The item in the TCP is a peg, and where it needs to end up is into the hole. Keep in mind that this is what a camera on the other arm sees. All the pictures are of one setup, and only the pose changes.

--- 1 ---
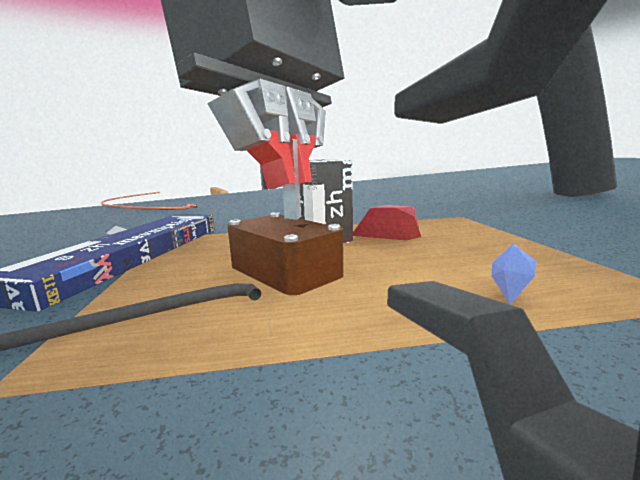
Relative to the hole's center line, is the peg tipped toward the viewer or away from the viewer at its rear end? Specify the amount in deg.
Away, 2°
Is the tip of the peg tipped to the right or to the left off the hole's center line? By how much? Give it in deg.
0°

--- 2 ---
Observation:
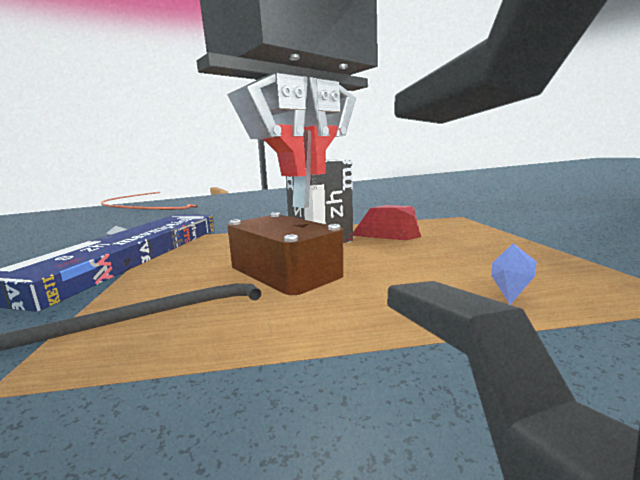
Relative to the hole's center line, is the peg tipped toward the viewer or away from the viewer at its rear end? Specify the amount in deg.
Away, 5°
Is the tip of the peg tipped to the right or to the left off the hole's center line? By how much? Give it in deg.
Left, 6°

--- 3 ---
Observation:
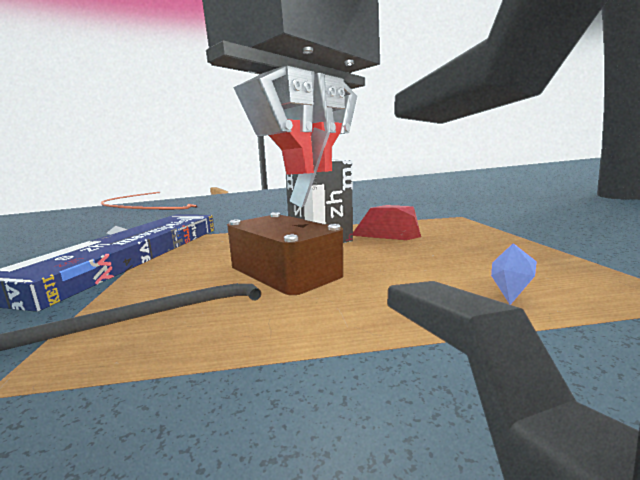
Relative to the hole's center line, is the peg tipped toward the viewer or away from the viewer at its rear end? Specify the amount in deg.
Toward, 3°
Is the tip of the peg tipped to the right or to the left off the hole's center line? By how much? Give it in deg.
Left, 21°
